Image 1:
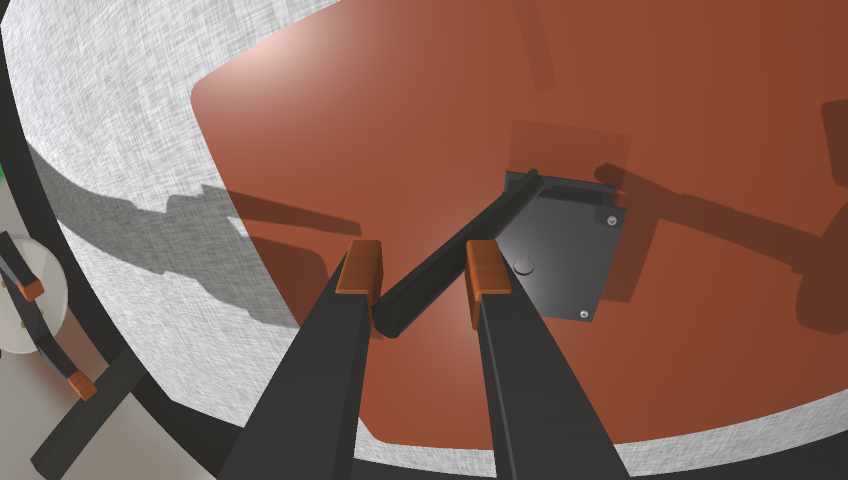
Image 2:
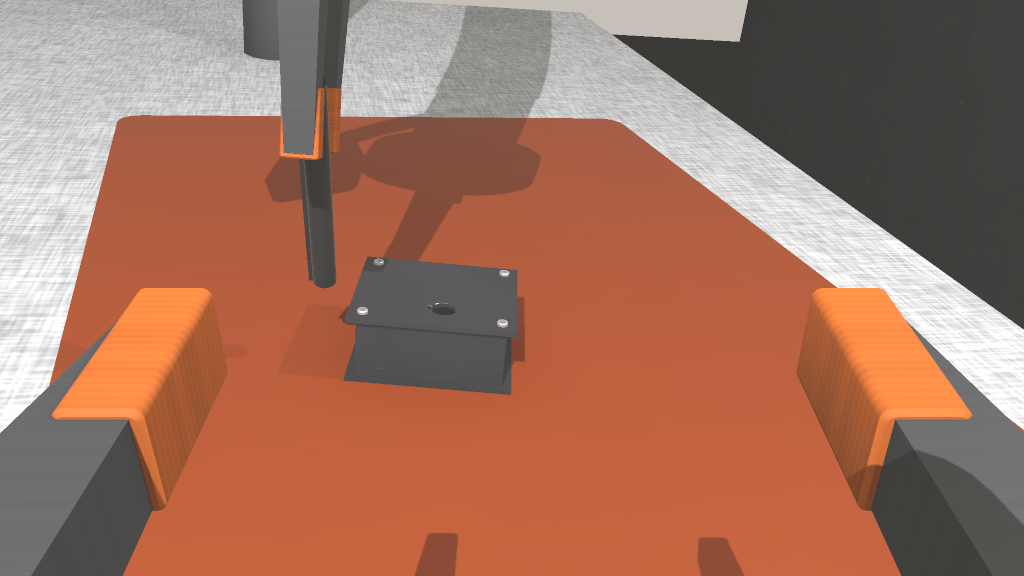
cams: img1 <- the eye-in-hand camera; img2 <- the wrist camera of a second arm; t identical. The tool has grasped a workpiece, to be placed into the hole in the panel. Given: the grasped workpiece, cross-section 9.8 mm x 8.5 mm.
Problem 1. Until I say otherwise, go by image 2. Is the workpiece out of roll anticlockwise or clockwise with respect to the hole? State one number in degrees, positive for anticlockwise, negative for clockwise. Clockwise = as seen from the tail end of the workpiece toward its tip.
0

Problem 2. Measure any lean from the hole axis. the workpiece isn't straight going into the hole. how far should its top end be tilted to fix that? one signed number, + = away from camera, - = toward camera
+20°

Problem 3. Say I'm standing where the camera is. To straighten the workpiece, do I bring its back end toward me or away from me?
Away

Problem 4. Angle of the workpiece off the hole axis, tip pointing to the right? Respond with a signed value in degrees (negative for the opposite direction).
1

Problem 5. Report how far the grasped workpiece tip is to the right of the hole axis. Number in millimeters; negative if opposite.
-44.1

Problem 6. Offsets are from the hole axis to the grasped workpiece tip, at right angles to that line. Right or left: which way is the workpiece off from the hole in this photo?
It's off to the left.

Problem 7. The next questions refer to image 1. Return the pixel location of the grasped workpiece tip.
(533, 182)

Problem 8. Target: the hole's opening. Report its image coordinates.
(524, 267)

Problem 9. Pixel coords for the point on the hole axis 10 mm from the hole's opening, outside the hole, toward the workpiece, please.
(523, 280)

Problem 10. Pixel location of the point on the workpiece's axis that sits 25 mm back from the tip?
(507, 207)

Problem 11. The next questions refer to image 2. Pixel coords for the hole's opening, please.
(444, 308)

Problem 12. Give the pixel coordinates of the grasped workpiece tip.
(324, 279)

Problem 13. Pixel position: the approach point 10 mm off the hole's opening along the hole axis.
(445, 285)

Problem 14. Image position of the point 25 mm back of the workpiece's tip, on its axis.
(321, 230)

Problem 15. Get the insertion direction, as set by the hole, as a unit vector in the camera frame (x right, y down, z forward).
[-0.10, 0.89, 0.45]

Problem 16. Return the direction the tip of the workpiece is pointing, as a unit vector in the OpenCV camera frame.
[-0.11, 0.67, 0.73]

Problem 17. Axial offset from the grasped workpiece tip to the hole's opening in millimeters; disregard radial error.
8.7 mm

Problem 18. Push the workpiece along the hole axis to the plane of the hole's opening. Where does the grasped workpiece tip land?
(324, 300)

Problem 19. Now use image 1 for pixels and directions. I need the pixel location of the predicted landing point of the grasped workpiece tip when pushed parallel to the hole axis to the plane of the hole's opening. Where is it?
(533, 174)

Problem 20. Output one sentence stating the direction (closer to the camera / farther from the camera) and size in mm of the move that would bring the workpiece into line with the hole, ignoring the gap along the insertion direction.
Move it 44.1 mm farther from the camera.
